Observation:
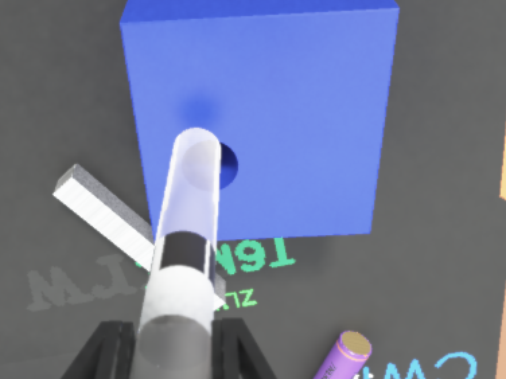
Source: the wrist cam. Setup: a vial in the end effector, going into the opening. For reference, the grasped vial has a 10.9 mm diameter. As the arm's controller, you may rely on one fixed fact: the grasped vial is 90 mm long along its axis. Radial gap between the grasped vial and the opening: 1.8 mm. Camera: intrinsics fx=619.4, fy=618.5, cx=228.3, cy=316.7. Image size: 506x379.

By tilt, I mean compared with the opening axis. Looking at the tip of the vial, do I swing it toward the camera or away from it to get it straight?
Toward
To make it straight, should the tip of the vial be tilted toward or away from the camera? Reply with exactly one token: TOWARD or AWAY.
TOWARD
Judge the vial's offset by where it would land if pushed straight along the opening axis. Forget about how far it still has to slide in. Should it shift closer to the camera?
No
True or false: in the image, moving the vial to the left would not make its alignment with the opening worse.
False
